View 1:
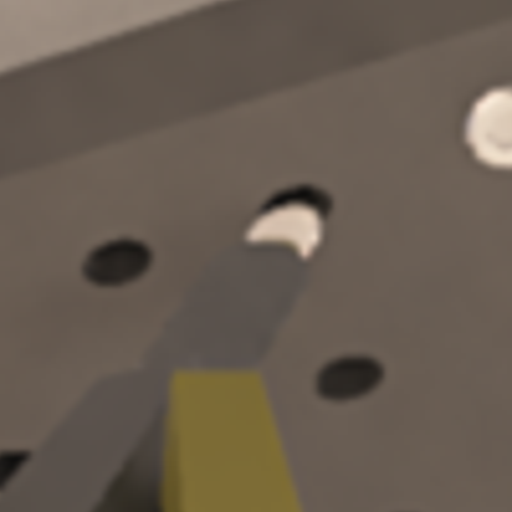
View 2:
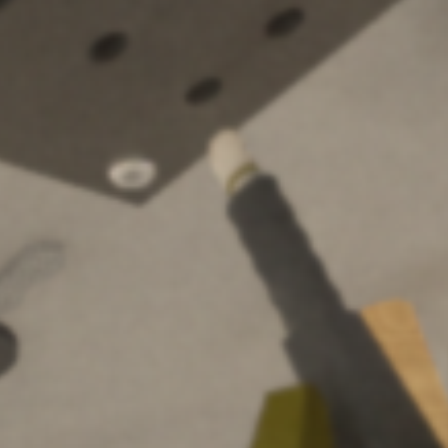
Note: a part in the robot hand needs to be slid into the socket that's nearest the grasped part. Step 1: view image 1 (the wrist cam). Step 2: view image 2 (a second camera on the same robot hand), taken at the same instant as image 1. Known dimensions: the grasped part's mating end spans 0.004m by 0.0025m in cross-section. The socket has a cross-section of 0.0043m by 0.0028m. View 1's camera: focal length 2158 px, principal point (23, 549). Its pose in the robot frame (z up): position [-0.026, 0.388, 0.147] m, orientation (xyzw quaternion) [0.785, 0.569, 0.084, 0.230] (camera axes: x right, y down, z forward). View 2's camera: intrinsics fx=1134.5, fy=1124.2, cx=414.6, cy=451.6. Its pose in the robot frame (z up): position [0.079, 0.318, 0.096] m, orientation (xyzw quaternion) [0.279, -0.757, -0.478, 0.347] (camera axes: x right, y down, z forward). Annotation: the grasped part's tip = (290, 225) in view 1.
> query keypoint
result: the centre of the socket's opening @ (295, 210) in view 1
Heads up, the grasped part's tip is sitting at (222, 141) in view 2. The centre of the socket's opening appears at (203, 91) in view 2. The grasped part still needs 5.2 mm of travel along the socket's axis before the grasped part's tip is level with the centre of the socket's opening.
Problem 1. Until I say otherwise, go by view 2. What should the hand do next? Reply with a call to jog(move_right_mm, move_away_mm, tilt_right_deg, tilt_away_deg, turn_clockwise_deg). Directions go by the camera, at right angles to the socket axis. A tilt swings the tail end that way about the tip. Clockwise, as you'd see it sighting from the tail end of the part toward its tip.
jog(-0.5, -0.8, -11, 9, 3)
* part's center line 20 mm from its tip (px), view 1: (183, 388)
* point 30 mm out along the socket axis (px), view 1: (282, 426)
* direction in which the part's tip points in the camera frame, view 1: [0.35, -0.50, 0.79]
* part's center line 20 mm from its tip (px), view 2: (308, 303)
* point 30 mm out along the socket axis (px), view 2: (276, 382)
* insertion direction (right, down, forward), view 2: [-0.26, -0.92, 0.30]
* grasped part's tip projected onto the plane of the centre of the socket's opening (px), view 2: (210, 95)
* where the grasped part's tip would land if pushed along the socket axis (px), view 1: (292, 195)
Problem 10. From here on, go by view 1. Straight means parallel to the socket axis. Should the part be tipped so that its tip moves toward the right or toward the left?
Its tip should move toward the left.
